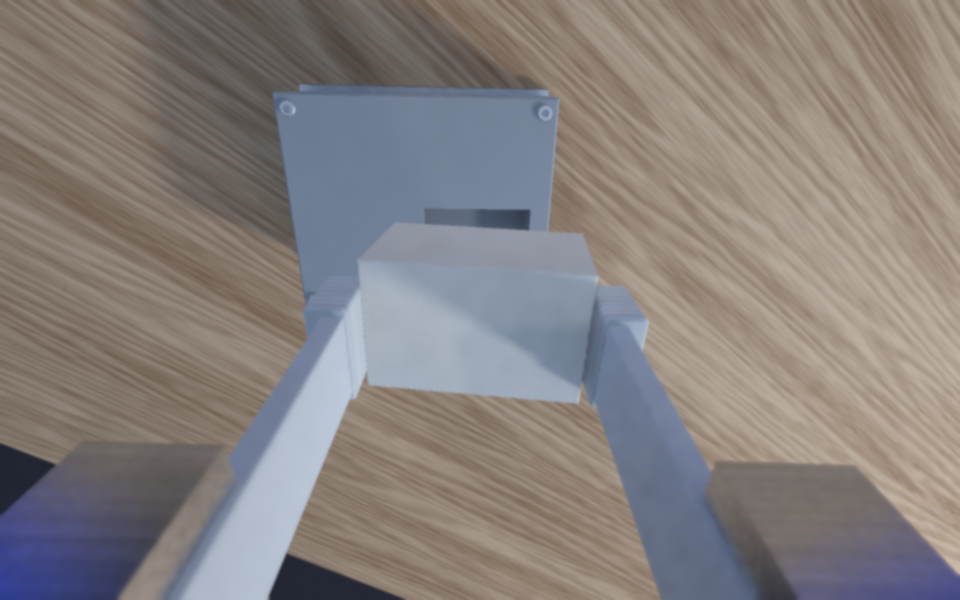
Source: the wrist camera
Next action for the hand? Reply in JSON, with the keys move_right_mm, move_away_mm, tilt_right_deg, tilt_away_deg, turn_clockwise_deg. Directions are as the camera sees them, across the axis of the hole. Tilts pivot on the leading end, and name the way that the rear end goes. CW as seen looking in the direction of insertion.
{"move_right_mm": -1.9, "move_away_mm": 16.0, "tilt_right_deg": 7, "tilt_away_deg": 1, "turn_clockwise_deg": -1}
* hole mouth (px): [475, 242]
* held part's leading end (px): [485, 283]
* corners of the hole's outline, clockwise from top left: [421, 208], [530, 209], [526, 274], [423, 274]
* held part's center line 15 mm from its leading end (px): [479, 309]
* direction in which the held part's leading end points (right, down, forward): [0.10, -0.42, 0.90]
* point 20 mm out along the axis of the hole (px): [476, 258]
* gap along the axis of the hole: 82 mm
